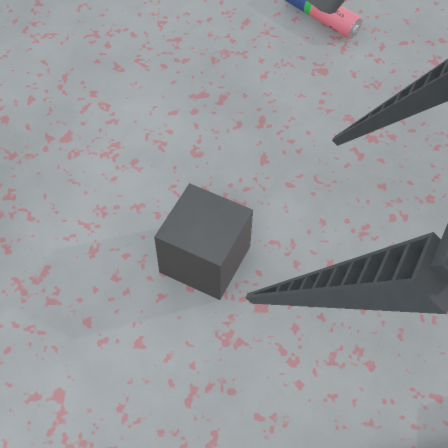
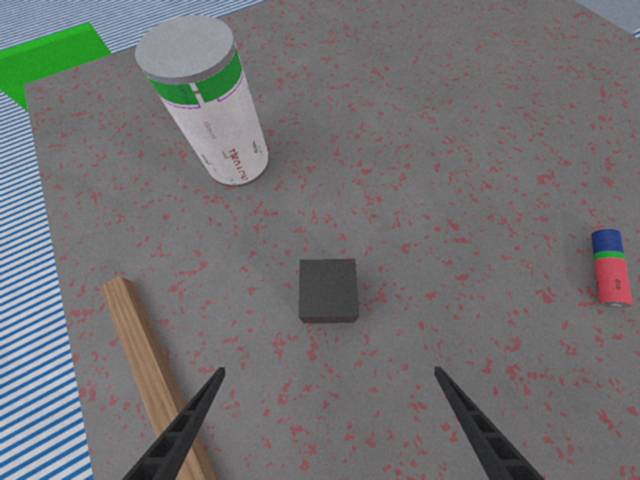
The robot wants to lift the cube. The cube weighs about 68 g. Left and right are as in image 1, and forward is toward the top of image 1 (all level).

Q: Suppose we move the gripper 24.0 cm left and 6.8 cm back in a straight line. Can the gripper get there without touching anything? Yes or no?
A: No
